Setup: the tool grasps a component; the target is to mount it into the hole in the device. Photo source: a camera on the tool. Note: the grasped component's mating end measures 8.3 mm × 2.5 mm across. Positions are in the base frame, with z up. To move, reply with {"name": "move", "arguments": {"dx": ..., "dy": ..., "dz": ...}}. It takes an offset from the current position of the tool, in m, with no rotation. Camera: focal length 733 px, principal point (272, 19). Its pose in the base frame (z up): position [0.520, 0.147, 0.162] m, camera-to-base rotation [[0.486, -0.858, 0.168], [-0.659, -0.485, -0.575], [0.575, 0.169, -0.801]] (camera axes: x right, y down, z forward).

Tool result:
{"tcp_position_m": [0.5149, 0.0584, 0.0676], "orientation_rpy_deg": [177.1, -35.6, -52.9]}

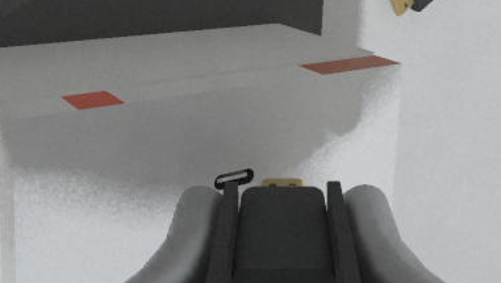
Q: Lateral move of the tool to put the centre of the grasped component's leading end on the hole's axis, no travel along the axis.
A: {"name": "move", "arguments": {"dx": -0.0036, "dy": 0.0074, "dz": 0.0000}}
